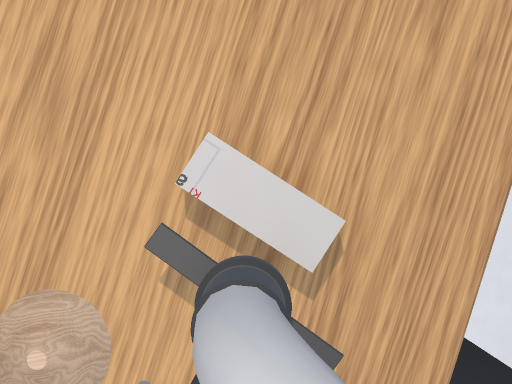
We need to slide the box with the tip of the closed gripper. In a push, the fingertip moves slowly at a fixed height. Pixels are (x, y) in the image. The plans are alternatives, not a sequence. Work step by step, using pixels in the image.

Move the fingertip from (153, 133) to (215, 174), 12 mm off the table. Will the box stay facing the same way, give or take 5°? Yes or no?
Center of mass: (260, 202)
The line of the push goes through the center of mass.
That leaves almost no lever to turn it.
Answer: Yes

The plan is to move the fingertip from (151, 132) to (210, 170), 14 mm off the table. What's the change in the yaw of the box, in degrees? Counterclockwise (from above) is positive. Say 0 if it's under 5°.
Center of mass: (260, 202)
The line of the push goes through the center of mass.
That leaves almost no lever to turn it.
Answer: 0

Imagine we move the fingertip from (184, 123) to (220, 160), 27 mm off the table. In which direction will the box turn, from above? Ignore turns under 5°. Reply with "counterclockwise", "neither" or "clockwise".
Center of mass: (260, 202)
Looking along the push, its line passes 1 mm left of the center of mass.
That leaves almost no lever to turn it.
Answer: neither

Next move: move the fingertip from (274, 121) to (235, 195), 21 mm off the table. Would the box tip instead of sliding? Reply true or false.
Center of mass: (260, 202)
The push is 21 mm up, and the edge of the base is 22 mm past the center of mass.
Tipping takes table friction over about 1.0, and most tables have less.
Answer: false

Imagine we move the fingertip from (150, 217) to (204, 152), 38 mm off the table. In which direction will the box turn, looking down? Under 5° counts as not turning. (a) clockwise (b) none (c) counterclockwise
Center of mass: (260, 202)
Looking along the push, its line passes 48 mm left of the center of mass.
Pushing on the left turns it clockwise.
Answer: a

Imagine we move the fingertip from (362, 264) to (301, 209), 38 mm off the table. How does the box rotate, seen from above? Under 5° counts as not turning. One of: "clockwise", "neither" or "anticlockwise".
Center of mass: (260, 202)
Looking along the push, its line passes 14 mm right of the center of mass.
Pushing on the right turns it counterclockwise.
Answer: anticlockwise
